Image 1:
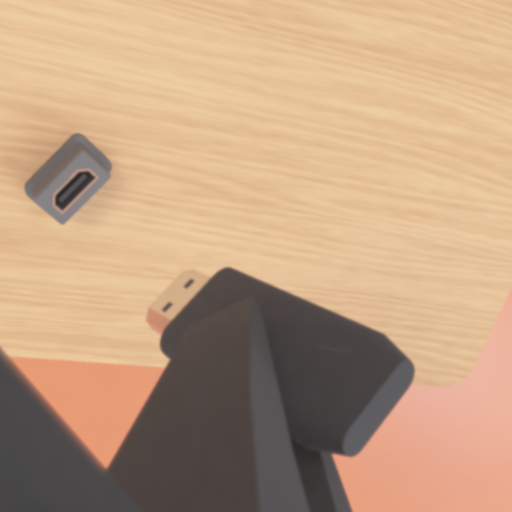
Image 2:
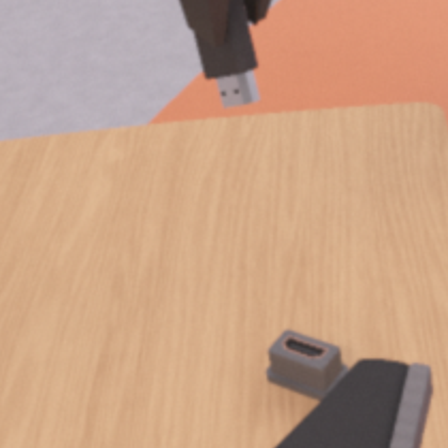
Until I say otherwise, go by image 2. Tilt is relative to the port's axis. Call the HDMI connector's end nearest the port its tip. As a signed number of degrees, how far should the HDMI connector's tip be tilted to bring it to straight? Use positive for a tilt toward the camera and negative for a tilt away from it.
-21°
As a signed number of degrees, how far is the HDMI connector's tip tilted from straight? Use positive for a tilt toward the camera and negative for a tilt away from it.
+21°
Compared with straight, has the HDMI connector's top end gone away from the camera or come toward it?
Away
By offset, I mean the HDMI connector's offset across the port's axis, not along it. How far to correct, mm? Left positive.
-8.7 mm
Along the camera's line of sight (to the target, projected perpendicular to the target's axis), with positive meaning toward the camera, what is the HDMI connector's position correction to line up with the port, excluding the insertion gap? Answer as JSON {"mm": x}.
{"mm": 7.0}
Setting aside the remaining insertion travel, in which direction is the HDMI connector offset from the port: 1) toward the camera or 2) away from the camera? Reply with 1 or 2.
2
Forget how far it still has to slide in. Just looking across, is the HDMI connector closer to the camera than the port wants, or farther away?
farther away
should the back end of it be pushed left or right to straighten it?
right
